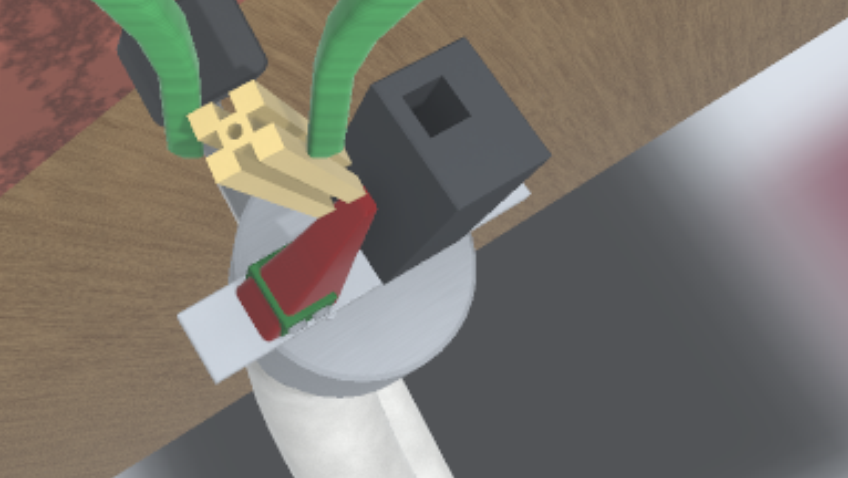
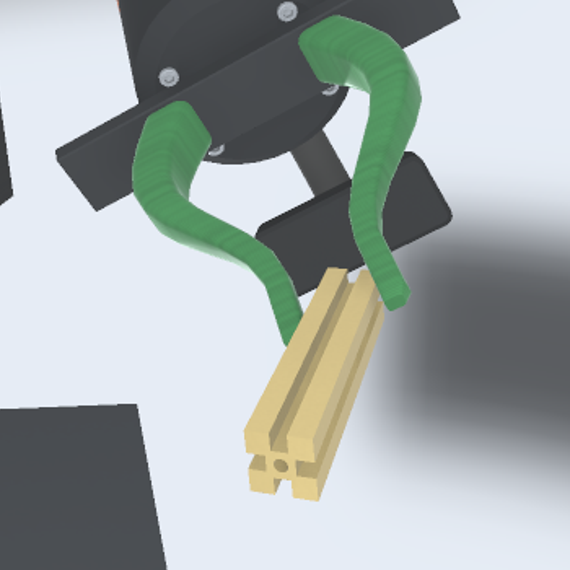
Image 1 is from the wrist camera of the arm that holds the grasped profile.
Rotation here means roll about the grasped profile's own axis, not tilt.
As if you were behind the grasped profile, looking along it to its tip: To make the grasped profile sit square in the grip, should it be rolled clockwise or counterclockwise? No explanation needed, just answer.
Clockwise
